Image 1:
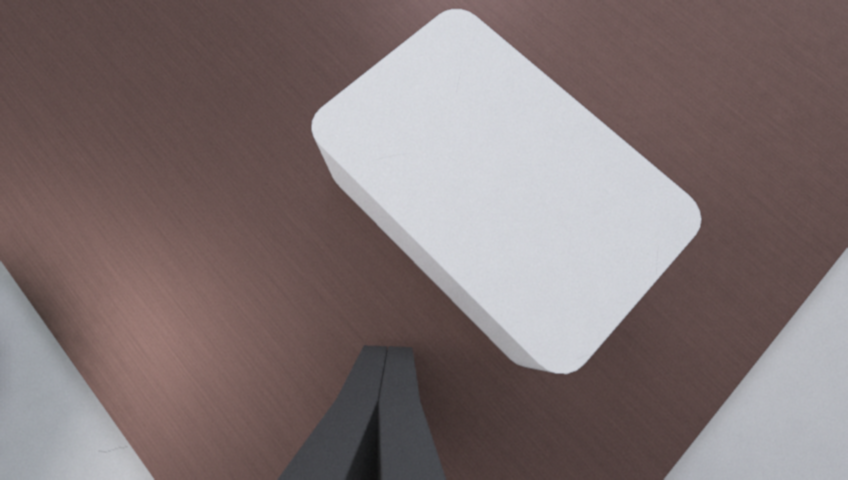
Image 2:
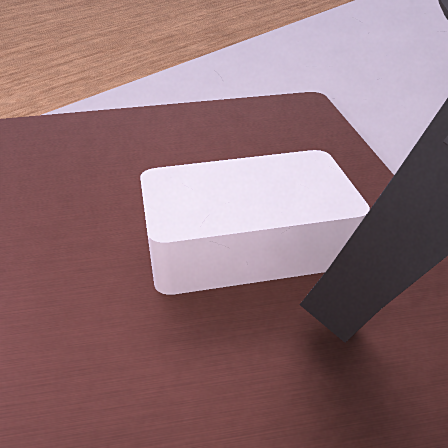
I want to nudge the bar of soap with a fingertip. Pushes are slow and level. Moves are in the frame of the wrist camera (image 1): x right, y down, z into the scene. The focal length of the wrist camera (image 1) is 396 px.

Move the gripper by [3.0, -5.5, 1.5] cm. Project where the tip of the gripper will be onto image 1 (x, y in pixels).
[489, 189]

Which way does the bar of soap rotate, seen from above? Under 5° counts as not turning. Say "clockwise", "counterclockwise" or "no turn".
no turn

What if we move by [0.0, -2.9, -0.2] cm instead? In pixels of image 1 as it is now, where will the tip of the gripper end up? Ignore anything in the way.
[386, 277]
